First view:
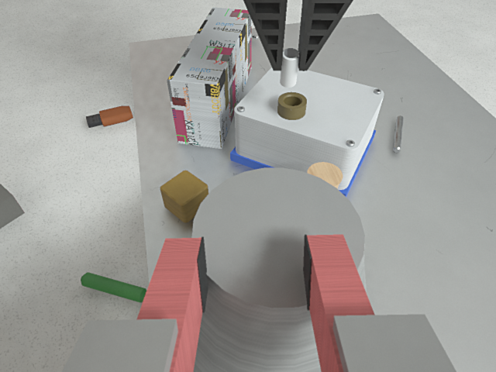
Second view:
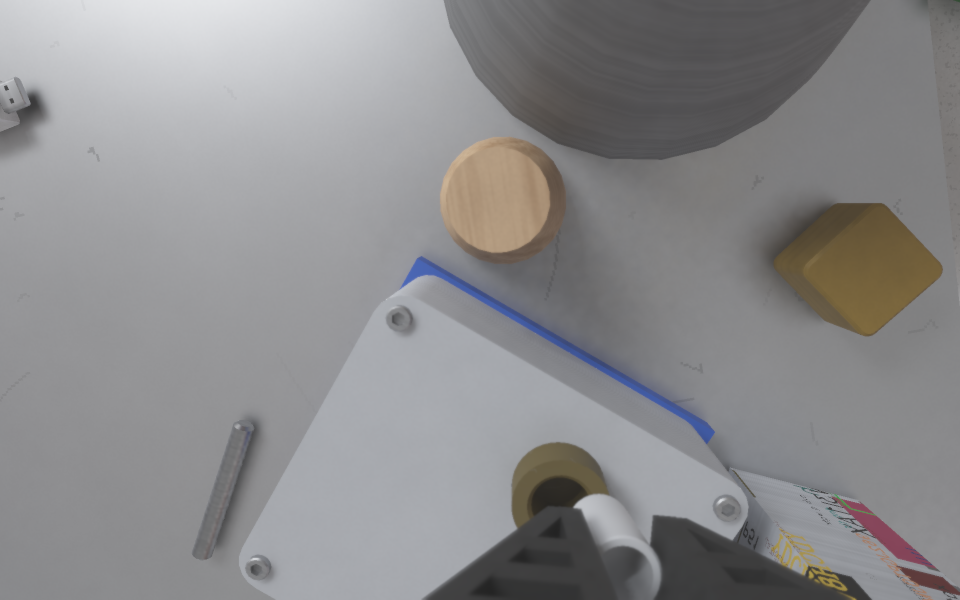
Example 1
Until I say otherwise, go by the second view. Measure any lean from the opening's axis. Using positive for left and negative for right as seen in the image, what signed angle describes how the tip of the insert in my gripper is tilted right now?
3°
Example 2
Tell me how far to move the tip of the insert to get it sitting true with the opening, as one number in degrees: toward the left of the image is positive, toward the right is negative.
-3°
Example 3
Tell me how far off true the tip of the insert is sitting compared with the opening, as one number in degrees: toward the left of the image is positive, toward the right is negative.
3°
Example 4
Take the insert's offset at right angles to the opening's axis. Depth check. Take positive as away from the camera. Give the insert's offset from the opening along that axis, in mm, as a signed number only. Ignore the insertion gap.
-5.1
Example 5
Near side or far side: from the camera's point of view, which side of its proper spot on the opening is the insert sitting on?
Near side
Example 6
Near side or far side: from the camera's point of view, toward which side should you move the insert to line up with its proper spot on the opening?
Far side
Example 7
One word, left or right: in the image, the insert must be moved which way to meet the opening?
left
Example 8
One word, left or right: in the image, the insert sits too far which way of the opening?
right
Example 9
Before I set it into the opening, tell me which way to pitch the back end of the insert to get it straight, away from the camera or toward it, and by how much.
Away from the camera by 11°
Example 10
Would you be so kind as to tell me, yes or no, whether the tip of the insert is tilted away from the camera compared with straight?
Yes
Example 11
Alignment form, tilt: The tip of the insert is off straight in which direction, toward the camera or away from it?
The tip is off straight by 11° away from the camera.
